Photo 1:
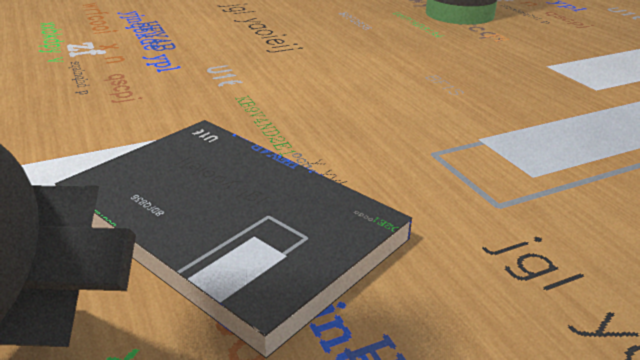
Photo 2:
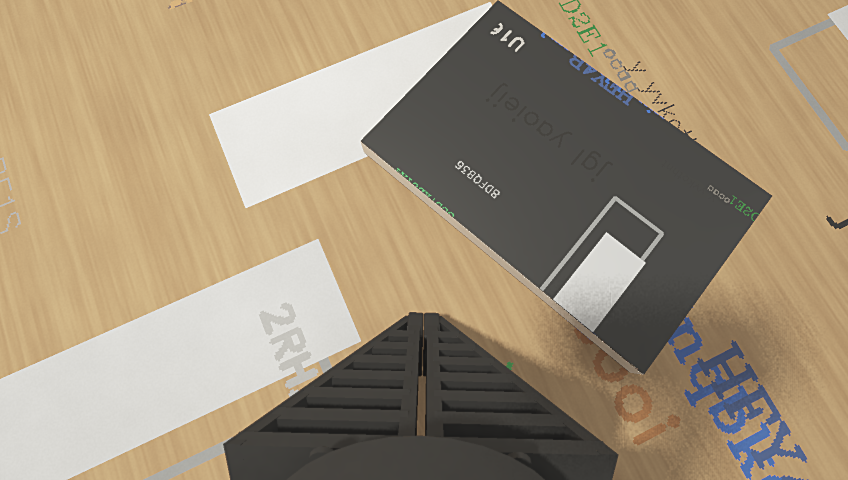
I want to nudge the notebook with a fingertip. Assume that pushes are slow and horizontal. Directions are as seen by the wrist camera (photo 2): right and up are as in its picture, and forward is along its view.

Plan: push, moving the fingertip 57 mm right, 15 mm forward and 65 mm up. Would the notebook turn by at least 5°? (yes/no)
no

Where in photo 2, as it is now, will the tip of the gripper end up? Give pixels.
[571, 152]

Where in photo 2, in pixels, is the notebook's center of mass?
[559, 173]

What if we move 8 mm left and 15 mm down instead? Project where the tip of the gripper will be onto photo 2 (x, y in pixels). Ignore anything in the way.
[401, 375]
